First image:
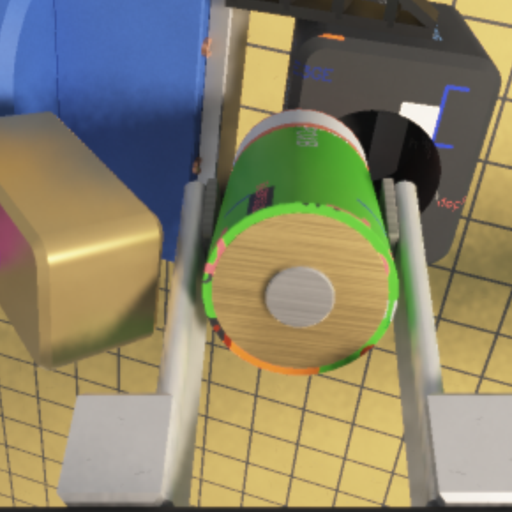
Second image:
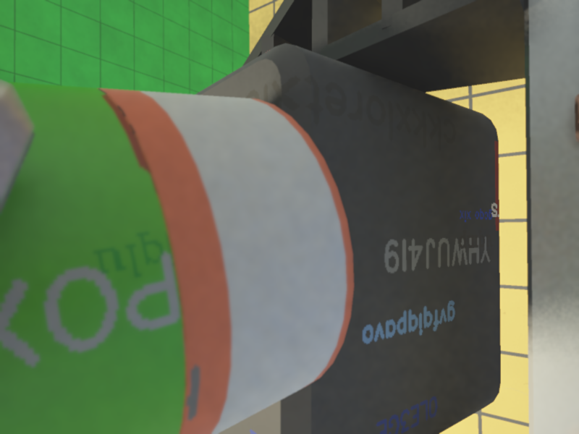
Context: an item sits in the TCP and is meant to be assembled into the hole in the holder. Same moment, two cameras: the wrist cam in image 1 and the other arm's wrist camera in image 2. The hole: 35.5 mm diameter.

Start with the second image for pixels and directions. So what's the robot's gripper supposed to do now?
Tilt the item's rear end 8 degrees toward the top of the picture, pivoting on its tip. Shift the item 17.7 mm away from the viewer. Then push it straight in.
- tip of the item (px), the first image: [300, 174]
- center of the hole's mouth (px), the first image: [370, 175]
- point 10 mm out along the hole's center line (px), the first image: [373, 195]
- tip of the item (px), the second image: [248, 245]
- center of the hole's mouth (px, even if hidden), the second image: [202, 244]
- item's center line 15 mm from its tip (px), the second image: [114, 273]
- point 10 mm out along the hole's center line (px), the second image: [136, 246]
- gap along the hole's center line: 2.7 mm
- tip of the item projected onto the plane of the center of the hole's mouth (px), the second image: [267, 244]
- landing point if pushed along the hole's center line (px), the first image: [300, 169]
